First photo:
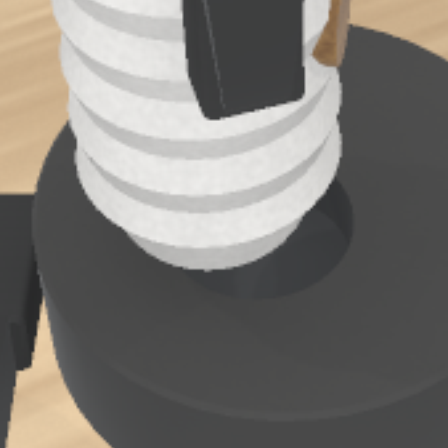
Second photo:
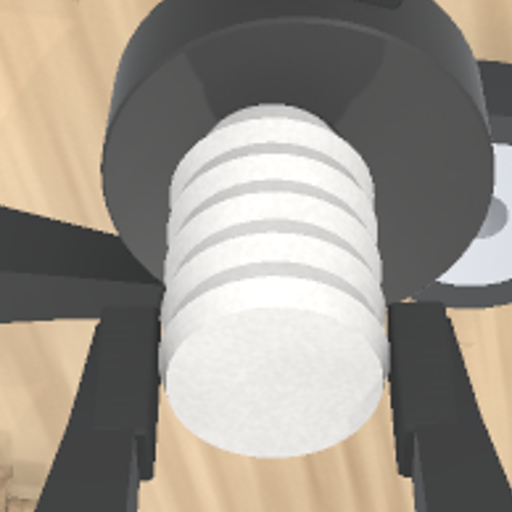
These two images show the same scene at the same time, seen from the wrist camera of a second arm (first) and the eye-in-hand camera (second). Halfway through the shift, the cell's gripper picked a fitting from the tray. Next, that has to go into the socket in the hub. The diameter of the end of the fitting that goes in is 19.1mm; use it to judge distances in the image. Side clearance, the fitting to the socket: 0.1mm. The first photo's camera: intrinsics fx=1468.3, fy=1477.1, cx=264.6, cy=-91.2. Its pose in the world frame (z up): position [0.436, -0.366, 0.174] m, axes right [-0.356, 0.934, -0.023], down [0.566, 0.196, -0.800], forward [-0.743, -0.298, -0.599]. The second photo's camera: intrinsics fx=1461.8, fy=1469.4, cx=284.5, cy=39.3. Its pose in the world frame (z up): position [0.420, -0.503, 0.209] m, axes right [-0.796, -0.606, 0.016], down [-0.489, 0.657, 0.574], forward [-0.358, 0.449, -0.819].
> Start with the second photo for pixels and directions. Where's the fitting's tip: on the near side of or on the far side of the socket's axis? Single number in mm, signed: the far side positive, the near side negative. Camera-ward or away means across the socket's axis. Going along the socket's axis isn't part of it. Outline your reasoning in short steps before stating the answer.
The second photo: tip at (271, 161), socket at (275, 161)
The first photo: tip at (212, 196), socket at (258, 220)
Let g be the gap along the axis, d the offset away from the second photo's camera, and s the offset to the right in the second photo
s ≈ -0.5 mm
In the second photo it looks 0.0 mm out along the axis: 0.63 g + 0.78 d = 0.0
In the first photo it looks -4.4 mm across the axis (right is positive): 0.97 d - 0.22 s = -4.4
Solving: g = 5.8 mm, d = -4.6 mm
So: -4.6
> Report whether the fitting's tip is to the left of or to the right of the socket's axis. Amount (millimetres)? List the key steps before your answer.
Tip at (271, 161), socket at (275, 161)
Gap along the axis ≈ 5.8 mm
Pushed straight in, it lands at (272, 133)
Its miss has a component of 3.8 px left
Scale that way ≈ 7.61 px/mm
Offset = 3.8 / 7.61 = 0.5 mm
So: 0.5 mm left
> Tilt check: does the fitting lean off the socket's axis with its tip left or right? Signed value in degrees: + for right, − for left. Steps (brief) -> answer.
Tip at (271, 161)
30 mm back along its center line: (273, 335)
If it were straight, that would be at (267, 334)
The difference has a component of 6.0 px right
At about 9.06 px/mm, that's 6.0 / 9.06 = 0.7 mm
Its back end leans asin(0.7 / 30) = 1° that way, so its tip points left
So: -1
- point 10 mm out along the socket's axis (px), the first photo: (255, 152)
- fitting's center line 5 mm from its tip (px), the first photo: (209, 160)
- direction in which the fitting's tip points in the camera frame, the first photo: [0.03, 0.80, 0.60]
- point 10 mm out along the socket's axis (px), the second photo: (274, 211)
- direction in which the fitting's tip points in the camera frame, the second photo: [-0.02, -0.57, 0.82]
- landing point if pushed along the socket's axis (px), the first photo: (215, 234)
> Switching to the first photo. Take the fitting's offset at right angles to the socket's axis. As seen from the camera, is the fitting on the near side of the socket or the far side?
near
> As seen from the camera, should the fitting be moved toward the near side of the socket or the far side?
far
